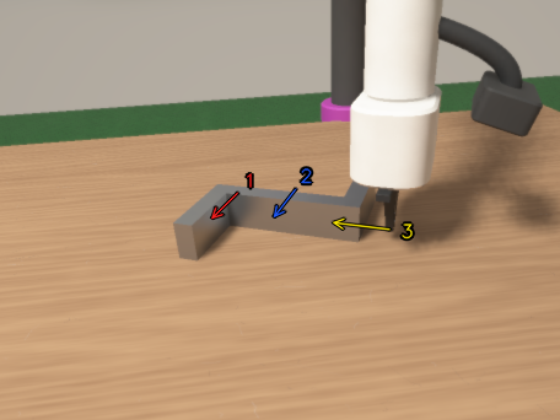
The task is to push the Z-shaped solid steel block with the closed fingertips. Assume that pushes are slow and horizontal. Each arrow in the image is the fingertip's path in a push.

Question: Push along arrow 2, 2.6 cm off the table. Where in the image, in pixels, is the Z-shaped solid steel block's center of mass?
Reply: (284, 211)

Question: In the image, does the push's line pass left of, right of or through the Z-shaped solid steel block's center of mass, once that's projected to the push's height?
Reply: Through it

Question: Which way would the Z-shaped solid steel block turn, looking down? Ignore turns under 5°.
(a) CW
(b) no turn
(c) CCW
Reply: b
